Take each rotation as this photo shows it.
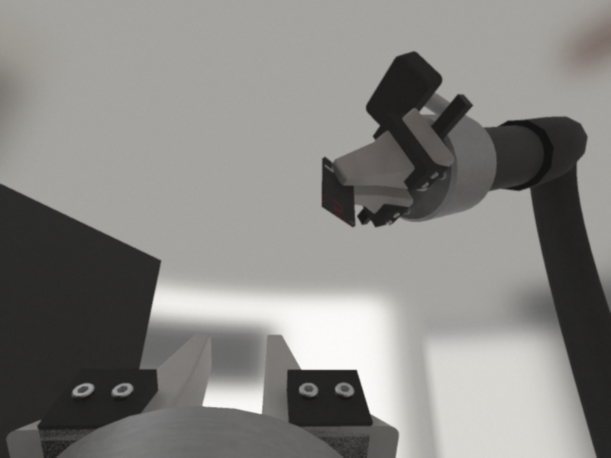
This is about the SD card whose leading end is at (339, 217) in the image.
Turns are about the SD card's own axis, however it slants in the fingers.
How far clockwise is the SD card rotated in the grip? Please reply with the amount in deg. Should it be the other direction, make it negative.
+25
